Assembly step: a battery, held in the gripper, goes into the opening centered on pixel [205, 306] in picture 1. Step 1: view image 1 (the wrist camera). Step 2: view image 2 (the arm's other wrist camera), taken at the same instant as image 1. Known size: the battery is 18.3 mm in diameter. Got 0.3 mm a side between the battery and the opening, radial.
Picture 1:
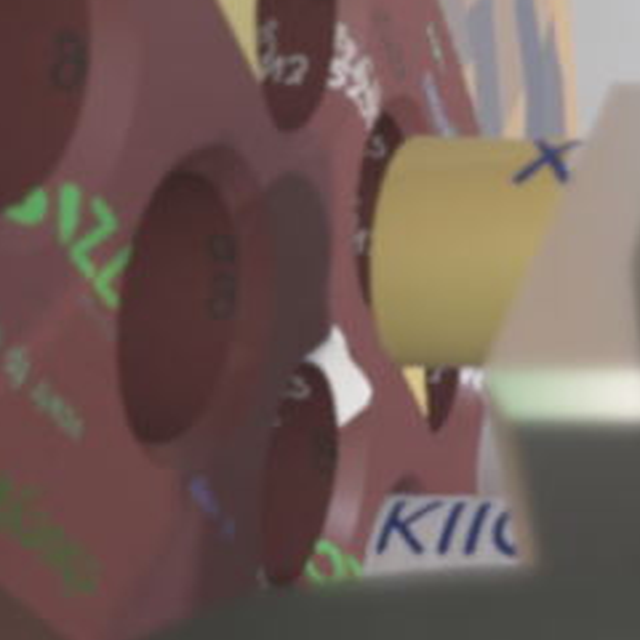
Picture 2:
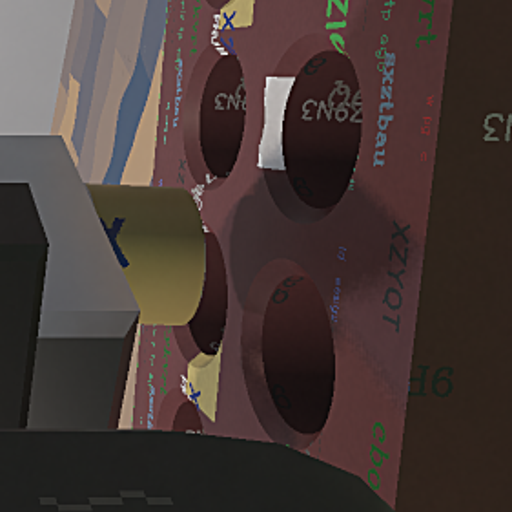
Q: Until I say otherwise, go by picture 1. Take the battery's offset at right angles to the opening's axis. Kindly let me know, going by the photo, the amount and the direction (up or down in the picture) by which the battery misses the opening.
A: Up, 4.5 mm
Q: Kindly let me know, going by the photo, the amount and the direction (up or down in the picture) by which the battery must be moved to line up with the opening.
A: Down, 4.5 mm
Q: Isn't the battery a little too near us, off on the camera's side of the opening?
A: No
